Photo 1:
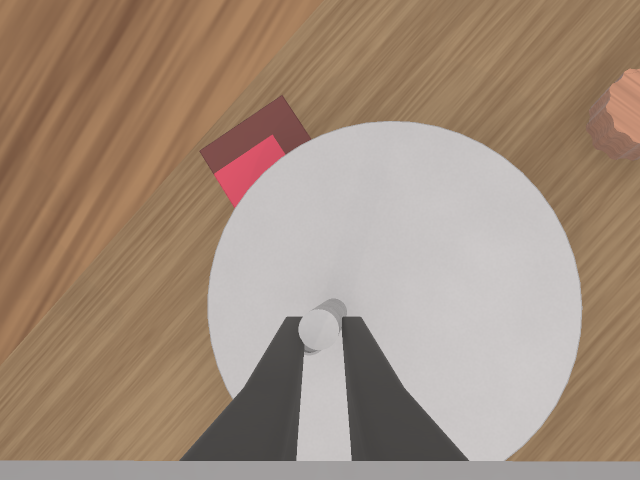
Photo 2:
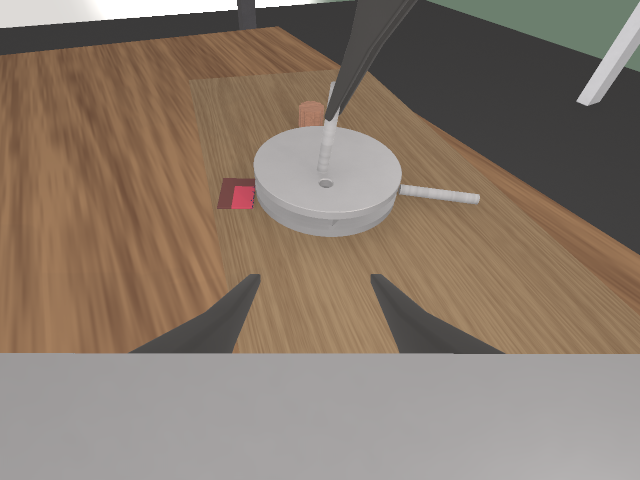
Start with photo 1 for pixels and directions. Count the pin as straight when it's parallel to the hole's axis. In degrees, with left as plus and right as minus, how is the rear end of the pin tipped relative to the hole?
-4°
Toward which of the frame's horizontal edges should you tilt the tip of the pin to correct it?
Toward the bottom edge
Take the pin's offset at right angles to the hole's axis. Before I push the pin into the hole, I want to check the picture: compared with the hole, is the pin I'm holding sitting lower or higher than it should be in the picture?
higher
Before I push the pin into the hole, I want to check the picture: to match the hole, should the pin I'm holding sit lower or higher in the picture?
lower
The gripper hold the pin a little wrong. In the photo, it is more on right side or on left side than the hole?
Right side
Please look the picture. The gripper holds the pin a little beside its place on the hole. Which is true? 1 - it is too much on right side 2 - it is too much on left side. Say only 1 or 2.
1
